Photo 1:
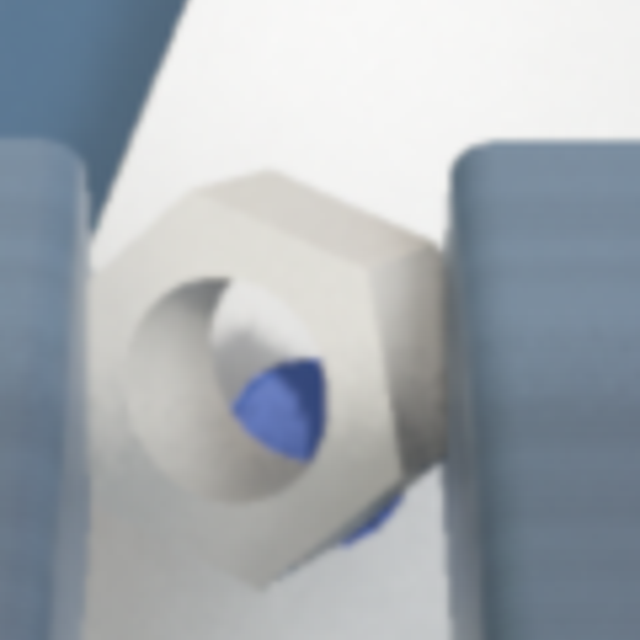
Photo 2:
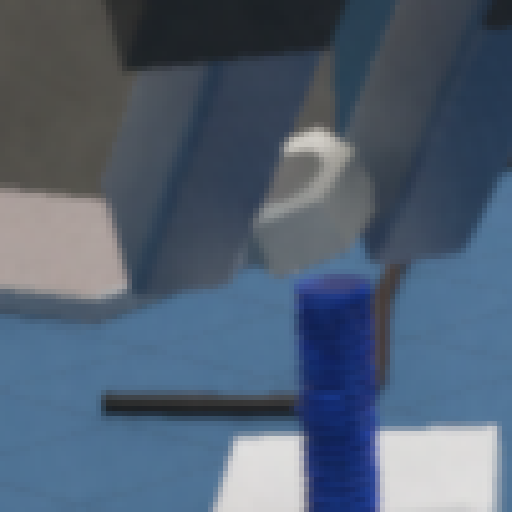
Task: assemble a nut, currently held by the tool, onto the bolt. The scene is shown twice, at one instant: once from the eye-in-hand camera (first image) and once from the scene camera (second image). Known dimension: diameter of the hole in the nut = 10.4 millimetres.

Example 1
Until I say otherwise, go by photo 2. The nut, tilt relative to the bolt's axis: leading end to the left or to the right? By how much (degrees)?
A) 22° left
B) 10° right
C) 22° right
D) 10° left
C

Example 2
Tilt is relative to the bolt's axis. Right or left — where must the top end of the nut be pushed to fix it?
It must be pushed to the right.

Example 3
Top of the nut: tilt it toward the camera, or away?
Away

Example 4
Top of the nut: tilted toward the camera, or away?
Toward

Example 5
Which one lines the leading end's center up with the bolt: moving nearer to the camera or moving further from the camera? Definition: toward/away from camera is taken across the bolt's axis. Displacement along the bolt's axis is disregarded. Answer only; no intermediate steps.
nearer

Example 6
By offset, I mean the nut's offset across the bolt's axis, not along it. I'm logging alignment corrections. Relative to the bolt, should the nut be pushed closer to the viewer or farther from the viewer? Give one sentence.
It should be pushed closer to the viewer.

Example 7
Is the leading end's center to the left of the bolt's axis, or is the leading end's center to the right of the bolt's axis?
left

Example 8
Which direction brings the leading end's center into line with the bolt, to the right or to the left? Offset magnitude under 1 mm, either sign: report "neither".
right
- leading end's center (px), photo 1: [306, 356]
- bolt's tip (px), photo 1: [318, 454]
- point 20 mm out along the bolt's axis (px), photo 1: [327, 469]
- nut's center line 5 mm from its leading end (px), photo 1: [259, 376]
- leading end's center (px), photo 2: [313, 230]
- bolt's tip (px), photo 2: [332, 283]
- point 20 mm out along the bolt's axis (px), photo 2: [325, 121]
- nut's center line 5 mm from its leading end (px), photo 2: [296, 199]
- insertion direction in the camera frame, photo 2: [0.03, 0.99, 0.12]
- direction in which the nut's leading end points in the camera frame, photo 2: [0.35, 0.81, 0.46]
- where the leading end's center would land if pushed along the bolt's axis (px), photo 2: [315, 275]
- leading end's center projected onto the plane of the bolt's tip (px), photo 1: [305, 356]

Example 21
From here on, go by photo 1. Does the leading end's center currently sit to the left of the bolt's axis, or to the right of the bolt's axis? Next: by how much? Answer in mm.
left, 0.6 mm
